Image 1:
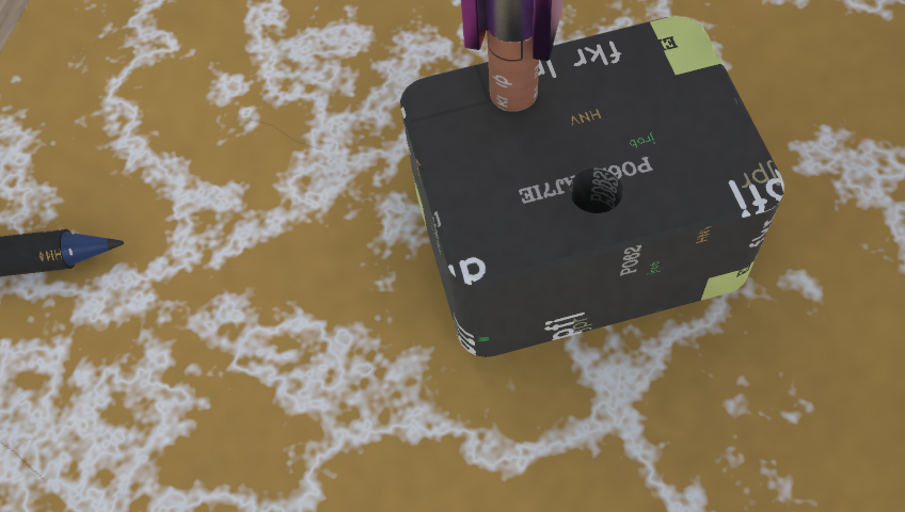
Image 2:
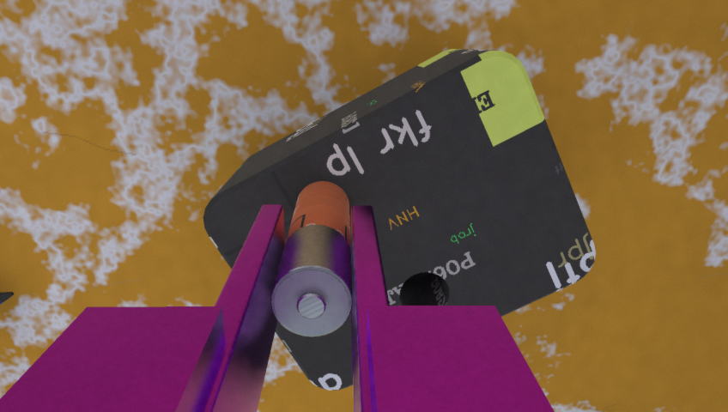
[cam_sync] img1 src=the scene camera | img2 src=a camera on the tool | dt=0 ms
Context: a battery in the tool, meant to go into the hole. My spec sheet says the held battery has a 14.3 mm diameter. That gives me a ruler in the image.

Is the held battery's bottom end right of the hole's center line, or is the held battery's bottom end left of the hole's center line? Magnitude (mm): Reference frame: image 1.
24.8 mm left
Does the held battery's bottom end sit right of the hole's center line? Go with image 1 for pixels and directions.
no
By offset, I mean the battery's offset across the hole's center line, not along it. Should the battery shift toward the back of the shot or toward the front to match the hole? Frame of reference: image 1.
Toward the front
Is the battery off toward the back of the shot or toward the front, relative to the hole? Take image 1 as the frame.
Toward the back
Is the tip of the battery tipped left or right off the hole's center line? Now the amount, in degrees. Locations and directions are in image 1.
0°
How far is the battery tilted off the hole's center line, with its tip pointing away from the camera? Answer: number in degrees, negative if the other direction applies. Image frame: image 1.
1
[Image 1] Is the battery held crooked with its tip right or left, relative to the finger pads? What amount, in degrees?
0°
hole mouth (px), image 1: (596, 190)
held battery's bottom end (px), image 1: (513, 92)
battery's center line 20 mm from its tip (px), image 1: (513, 48)
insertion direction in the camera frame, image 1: [0.07, 0.48, 0.87]
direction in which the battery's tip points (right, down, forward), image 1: [0.06, 0.46, 0.88]
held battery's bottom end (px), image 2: (323, 205)
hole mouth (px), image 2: (424, 294)
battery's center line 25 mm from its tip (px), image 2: (318, 243)
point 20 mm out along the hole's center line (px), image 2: (436, 333)
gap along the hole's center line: 1.2 mm
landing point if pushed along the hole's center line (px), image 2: (323, 204)
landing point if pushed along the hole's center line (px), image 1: (513, 95)
